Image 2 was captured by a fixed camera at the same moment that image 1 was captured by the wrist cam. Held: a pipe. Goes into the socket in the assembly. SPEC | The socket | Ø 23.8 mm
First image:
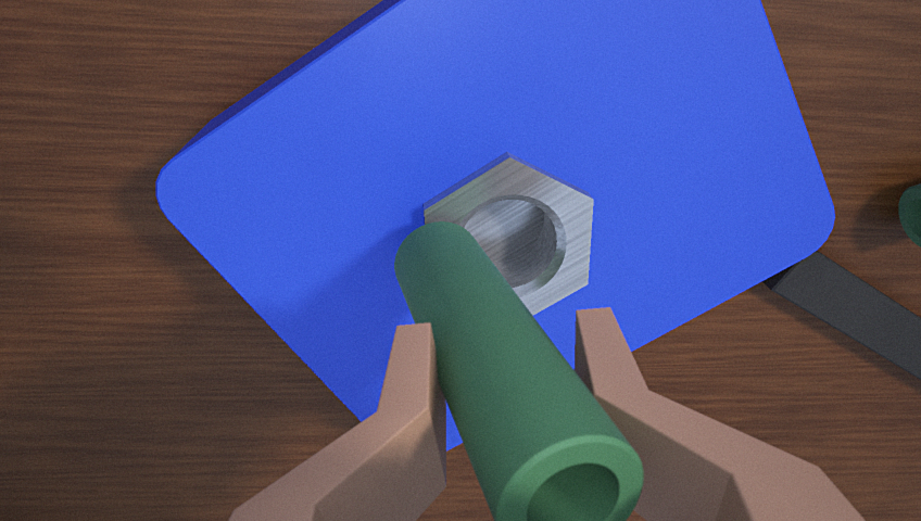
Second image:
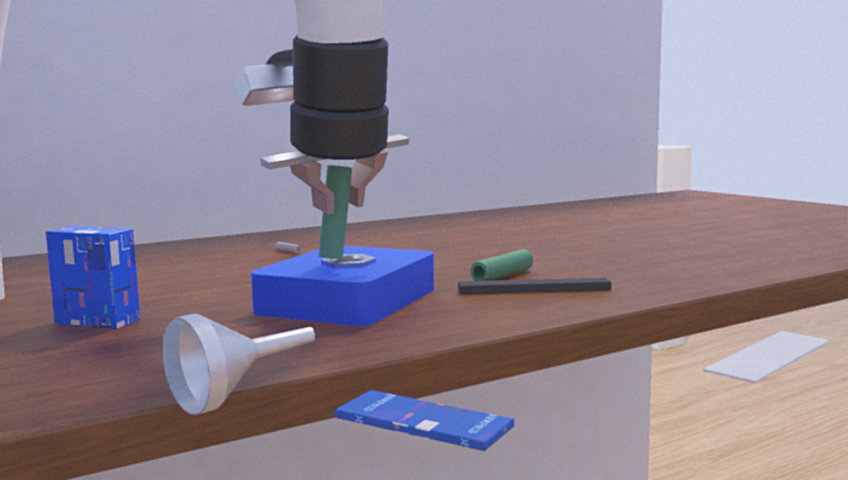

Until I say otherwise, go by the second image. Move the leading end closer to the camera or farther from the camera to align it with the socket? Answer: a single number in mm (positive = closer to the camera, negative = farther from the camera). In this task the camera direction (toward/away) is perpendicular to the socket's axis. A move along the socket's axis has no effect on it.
-9.3
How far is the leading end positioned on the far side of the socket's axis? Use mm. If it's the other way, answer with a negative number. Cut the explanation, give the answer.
-9.3
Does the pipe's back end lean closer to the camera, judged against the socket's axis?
No
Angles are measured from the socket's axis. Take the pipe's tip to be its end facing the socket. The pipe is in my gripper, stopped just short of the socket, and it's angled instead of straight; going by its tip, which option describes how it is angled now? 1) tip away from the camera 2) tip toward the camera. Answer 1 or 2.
2
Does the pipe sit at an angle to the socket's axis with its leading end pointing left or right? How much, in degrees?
Left, 8 degrees
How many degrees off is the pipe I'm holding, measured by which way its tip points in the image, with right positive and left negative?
-8°
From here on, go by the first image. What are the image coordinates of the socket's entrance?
[509, 249]
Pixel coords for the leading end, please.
[437, 262]
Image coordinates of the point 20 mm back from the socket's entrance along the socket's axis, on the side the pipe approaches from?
[524, 291]
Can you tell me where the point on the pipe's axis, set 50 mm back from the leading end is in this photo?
[508, 387]
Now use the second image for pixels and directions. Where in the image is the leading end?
[330, 257]
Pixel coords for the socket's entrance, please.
[348, 258]
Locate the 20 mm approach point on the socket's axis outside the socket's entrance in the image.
[347, 234]
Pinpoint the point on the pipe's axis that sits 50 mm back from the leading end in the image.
[336, 197]
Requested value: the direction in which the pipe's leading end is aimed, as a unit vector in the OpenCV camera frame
[-0.10, 0.99, 0.03]
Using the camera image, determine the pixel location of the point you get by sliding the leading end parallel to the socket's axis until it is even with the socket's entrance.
[330, 261]
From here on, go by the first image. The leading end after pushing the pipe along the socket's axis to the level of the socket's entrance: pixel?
[437, 257]
